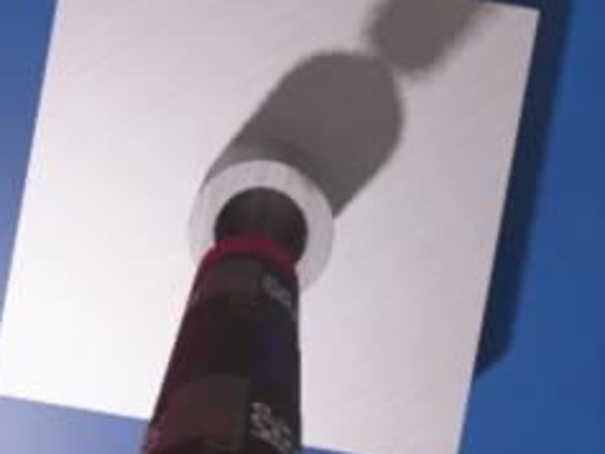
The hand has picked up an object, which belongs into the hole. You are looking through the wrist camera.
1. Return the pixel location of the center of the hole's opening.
[260, 233]
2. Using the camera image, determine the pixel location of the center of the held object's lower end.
[246, 285]
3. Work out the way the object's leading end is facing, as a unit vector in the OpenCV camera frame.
[-0.02, -0.05, 1.00]
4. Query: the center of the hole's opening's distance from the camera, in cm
23.8 cm
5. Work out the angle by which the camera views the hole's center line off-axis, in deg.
10 degrees
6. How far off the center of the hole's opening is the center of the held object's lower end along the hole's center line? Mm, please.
Unclear from nearly end-on: roughly 15 to 40 mm. A look from the side would help.
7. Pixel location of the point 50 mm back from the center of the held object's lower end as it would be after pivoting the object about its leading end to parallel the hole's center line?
[232, 387]
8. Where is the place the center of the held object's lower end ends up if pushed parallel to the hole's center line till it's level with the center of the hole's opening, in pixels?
[252, 243]
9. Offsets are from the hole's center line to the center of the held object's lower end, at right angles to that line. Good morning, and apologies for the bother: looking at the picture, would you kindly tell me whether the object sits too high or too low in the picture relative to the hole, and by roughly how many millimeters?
Too low, by 1.6 mm
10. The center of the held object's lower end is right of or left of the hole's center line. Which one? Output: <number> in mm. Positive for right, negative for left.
-1.4
